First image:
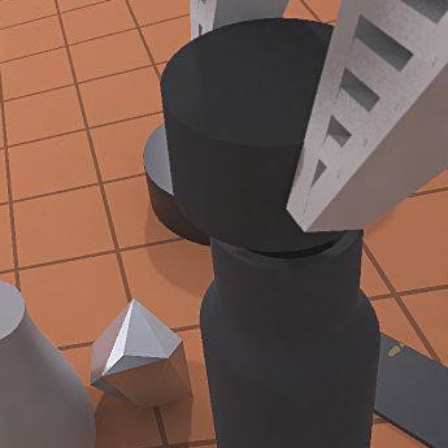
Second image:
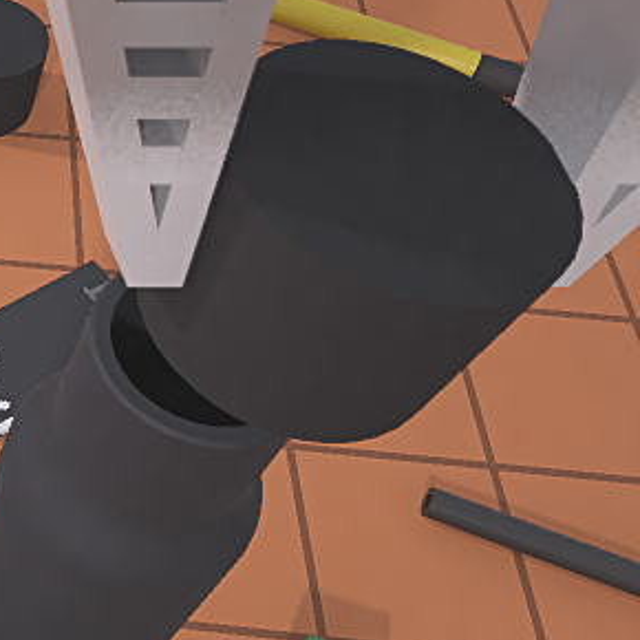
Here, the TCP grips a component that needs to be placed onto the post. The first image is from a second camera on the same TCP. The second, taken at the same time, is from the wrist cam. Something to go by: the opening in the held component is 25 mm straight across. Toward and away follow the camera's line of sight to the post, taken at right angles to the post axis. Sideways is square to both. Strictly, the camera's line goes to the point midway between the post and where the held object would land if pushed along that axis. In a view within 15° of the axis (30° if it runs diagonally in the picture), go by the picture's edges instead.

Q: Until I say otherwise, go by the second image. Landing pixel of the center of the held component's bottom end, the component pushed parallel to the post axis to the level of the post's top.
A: [242, 374]

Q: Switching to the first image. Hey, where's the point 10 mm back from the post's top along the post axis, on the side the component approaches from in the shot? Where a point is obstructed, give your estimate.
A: [280, 171]

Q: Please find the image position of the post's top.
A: [282, 215]

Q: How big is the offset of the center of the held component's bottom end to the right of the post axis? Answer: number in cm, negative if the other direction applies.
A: -0.21

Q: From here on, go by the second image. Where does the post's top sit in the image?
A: [204, 344]

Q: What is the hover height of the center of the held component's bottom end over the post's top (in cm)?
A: 1.15

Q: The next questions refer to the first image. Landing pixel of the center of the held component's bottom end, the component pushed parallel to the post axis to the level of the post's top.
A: [268, 233]

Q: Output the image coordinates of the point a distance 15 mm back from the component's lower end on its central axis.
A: [266, 109]

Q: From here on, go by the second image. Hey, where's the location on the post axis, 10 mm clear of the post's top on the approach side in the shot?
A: [237, 288]

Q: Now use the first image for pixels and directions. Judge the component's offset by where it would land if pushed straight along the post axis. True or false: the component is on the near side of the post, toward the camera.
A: True

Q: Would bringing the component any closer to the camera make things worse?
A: Yes

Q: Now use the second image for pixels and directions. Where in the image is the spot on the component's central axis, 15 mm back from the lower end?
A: [360, 210]

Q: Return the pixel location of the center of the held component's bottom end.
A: [283, 311]

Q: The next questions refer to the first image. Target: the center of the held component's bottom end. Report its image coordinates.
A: [266, 182]

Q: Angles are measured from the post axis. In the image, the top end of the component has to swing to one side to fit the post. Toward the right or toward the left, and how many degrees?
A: Toward the left, 2°

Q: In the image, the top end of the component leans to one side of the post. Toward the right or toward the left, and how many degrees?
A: Toward the right, 2°

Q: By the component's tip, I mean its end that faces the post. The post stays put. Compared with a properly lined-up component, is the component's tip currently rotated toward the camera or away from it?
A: The tip is rotated 3° away from the camera.

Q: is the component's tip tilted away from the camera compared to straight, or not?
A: yes

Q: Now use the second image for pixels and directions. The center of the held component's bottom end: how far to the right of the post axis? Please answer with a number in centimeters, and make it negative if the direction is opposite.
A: 0.45

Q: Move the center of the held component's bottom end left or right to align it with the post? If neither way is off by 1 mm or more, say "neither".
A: left
